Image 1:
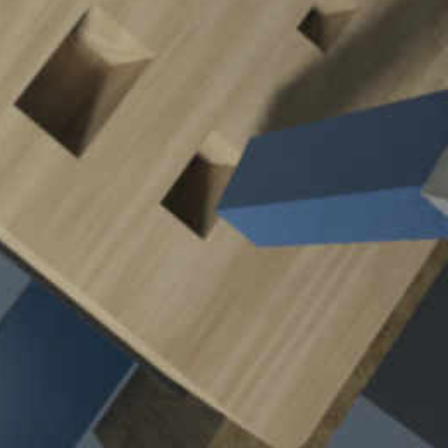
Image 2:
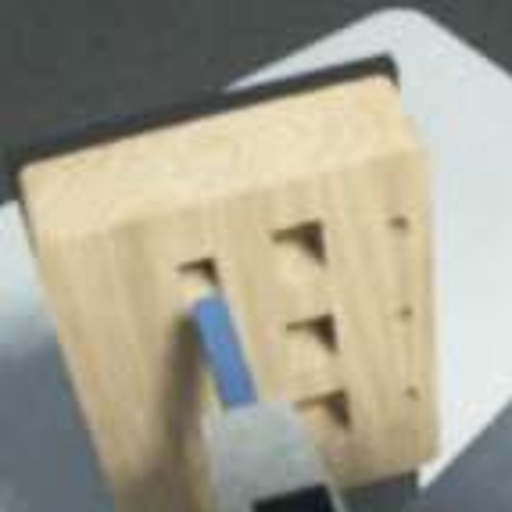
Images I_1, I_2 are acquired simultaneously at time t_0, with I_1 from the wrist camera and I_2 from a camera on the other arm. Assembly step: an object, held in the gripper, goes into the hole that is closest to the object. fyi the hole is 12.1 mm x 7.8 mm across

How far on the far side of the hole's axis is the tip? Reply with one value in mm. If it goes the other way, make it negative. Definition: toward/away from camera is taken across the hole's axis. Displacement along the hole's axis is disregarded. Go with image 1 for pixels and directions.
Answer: 0.0
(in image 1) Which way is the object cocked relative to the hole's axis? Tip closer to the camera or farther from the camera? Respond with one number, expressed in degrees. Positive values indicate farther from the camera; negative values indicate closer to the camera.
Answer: -6
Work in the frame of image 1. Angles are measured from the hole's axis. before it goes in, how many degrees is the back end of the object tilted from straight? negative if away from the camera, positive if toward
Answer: -6°
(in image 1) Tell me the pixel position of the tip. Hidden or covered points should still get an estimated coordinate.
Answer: [249, 191]
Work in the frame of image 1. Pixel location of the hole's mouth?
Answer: [208, 185]
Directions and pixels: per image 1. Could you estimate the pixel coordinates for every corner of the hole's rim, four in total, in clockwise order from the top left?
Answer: [212, 129], [255, 167], [203, 240], [159, 203]
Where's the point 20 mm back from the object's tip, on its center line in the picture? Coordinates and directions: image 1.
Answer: [427, 165]
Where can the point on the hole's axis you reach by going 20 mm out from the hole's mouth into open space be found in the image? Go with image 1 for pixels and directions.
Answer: [333, 203]
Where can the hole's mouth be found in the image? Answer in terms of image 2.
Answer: [200, 280]
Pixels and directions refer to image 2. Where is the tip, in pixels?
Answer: [208, 307]
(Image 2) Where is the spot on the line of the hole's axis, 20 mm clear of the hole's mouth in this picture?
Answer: [222, 351]
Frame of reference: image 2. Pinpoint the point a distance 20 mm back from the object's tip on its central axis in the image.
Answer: [237, 393]
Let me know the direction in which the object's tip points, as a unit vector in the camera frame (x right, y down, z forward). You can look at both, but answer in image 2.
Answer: [-0.33, -0.86, 0.38]
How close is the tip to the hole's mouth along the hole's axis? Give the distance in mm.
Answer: 7.9 mm
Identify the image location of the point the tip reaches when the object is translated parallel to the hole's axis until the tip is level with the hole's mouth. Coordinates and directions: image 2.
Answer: [200, 280]
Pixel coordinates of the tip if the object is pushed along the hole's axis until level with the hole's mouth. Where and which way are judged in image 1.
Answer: [207, 185]
